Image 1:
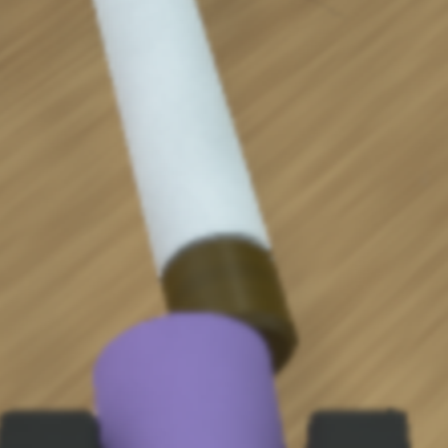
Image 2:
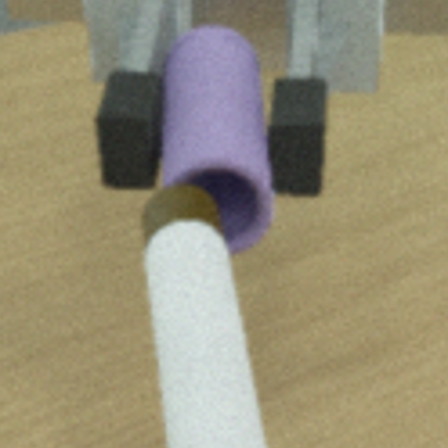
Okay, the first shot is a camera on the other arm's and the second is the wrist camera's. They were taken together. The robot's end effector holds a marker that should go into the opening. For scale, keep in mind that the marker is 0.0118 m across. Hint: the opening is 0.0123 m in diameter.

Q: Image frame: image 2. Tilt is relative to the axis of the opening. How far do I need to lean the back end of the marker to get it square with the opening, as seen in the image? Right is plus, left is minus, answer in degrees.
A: -5°

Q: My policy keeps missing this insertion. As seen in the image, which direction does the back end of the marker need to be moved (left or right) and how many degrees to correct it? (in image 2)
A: Left, 5 degrees

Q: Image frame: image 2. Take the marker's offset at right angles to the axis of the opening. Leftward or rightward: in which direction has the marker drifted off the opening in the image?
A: Leftward

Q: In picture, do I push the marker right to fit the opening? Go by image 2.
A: Yes
